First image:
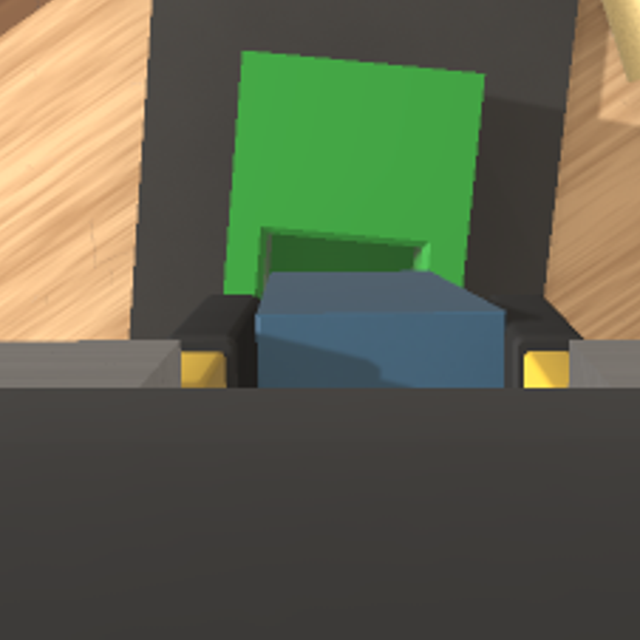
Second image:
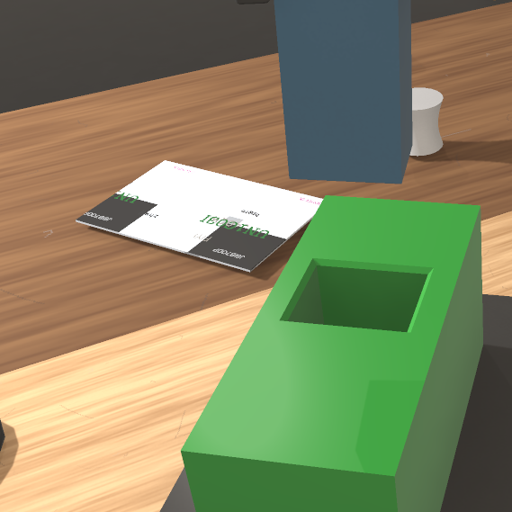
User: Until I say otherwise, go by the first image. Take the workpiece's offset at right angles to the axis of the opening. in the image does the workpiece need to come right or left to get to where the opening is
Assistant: left
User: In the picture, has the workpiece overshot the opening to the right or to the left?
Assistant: It has overshot to the right.
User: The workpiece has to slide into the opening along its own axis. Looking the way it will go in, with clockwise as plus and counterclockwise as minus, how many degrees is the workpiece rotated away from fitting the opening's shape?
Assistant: -6°
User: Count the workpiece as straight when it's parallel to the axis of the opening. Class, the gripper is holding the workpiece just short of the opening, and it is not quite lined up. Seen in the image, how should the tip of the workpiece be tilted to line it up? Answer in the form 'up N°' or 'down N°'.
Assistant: up 2°
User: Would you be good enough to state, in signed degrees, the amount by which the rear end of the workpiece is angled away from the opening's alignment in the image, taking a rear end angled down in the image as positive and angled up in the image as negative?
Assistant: -2°
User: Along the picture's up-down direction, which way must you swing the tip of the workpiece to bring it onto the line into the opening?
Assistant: Upward
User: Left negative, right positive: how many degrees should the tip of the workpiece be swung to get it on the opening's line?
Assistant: 2°
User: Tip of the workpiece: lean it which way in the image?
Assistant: Right
